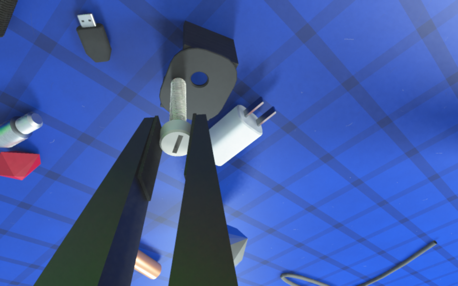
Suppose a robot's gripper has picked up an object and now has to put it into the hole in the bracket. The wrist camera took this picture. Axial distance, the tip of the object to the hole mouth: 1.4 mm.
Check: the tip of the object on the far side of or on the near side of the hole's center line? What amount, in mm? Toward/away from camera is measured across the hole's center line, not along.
2.0 mm to the far side
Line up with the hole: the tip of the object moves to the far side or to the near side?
near side
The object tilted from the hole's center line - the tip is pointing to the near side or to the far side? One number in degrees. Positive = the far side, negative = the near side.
4
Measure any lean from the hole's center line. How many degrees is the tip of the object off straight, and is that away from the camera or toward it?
4°, away from the camera
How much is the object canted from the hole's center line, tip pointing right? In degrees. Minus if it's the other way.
-1
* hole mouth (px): (199, 79)
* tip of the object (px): (178, 83)
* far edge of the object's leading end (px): (178, 90)
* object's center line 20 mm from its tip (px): (178, 104)
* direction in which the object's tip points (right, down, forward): [-0.11, -0.65, 0.75]
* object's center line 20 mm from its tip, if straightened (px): (177, 106)
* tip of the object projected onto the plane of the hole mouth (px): (178, 82)
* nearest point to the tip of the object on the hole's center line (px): (199, 81)
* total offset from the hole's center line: 11.3 mm
